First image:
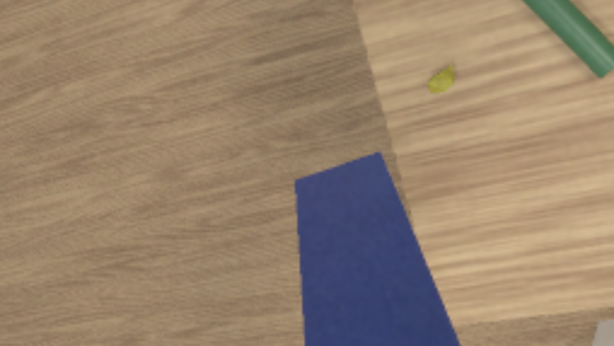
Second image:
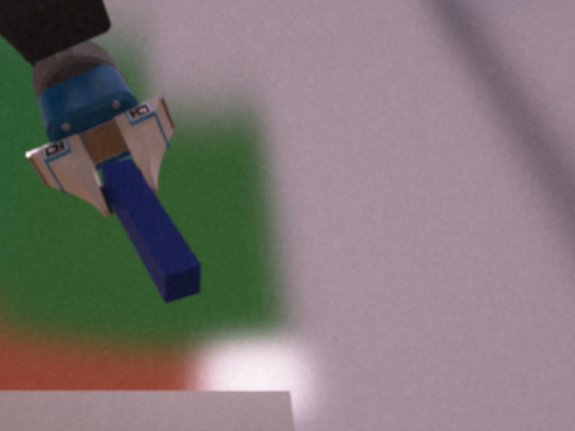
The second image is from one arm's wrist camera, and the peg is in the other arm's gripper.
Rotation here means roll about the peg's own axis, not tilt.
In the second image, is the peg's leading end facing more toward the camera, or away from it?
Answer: toward

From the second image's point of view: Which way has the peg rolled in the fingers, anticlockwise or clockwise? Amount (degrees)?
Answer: 18 deg clockwise

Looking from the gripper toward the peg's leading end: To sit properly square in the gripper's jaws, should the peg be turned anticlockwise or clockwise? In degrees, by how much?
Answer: 18 deg clockwise

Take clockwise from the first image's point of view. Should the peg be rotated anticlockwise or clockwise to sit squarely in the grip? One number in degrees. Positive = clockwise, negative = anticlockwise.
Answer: 18

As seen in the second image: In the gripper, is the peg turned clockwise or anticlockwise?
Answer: clockwise
